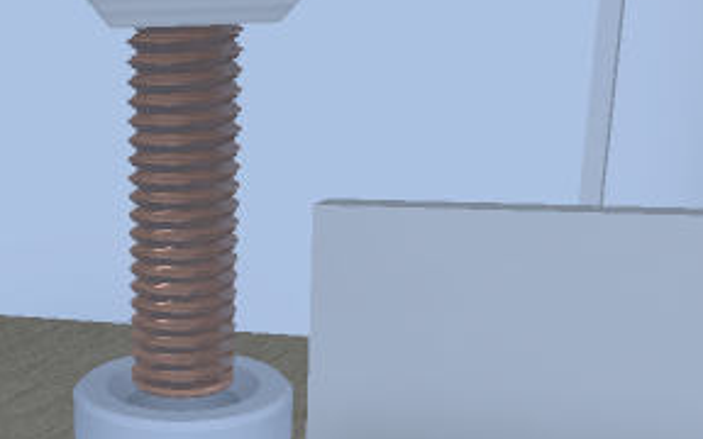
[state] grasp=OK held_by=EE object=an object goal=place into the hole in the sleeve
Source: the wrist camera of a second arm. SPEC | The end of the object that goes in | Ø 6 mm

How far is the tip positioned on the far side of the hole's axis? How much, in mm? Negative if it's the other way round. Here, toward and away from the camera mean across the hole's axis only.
0.0

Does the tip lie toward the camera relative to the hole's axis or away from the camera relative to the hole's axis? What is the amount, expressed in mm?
0.0 mm
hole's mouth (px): (182, 383)
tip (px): (182, 381)
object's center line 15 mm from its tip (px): (184, 103)
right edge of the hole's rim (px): (240, 383)
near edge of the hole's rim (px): (182, 404)
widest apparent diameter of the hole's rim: 115 px
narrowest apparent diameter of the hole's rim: 40 px
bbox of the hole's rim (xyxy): [125, 364, 240, 404]
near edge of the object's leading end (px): (182, 399)
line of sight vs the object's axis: 70 degrees
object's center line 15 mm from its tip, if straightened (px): (184, 103)
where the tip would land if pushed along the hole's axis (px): (182, 383)
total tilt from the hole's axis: 0 degrees
